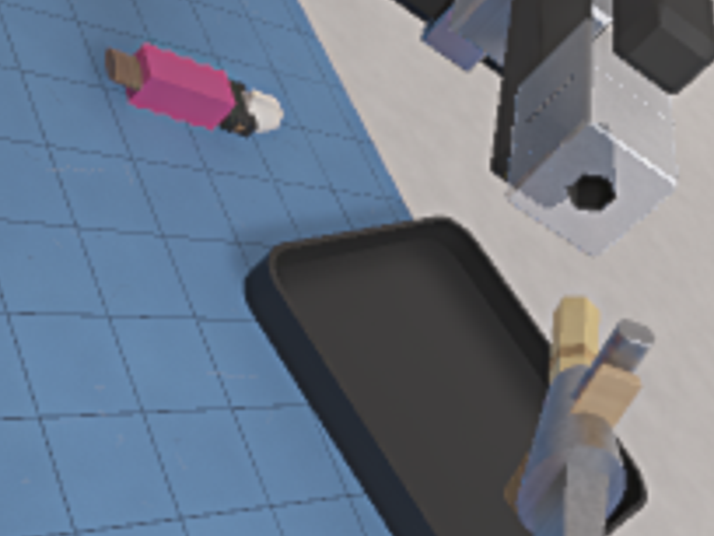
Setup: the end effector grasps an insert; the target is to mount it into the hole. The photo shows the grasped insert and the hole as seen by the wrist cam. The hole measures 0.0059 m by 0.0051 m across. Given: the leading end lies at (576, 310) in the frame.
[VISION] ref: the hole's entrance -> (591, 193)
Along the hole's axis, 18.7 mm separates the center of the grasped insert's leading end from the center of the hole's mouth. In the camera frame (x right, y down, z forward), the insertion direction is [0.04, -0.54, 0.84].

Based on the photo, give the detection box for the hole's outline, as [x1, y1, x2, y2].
[568, 175, 614, 210]

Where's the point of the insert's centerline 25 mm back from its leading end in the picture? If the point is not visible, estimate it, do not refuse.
(570, 499)

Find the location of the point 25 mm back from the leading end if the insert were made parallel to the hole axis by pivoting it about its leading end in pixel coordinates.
(570, 499)

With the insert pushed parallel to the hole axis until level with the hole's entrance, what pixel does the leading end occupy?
(579, 202)

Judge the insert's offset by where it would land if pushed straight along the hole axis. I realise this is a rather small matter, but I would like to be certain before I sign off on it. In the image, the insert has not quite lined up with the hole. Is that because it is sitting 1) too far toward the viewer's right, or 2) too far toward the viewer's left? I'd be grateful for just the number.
2

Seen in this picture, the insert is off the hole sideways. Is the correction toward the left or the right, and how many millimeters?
Toward the right, 1.4 mm

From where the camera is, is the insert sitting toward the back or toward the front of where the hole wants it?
back

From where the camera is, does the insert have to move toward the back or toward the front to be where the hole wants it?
front

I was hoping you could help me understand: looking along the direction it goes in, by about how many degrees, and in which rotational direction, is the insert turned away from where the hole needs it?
16° counterclockwise

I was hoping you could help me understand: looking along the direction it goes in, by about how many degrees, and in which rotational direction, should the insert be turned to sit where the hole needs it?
16° clockwise

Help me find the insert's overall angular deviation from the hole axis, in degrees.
0 degrees
